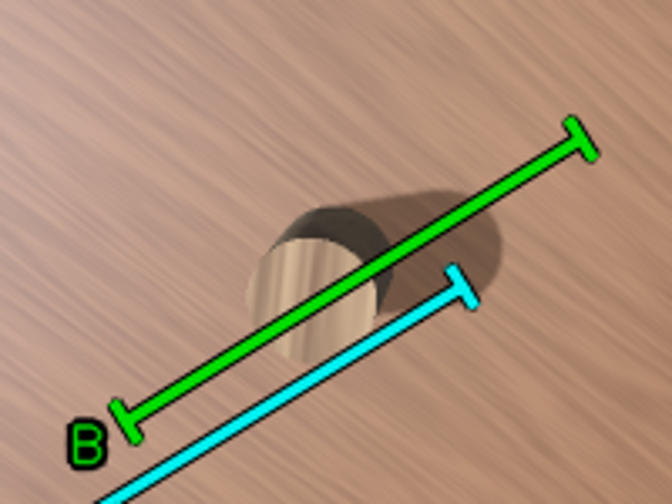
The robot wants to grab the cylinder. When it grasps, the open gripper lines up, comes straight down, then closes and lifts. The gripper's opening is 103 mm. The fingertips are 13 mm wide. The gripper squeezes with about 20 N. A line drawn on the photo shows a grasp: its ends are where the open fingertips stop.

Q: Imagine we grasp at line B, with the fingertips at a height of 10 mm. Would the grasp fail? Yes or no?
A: No
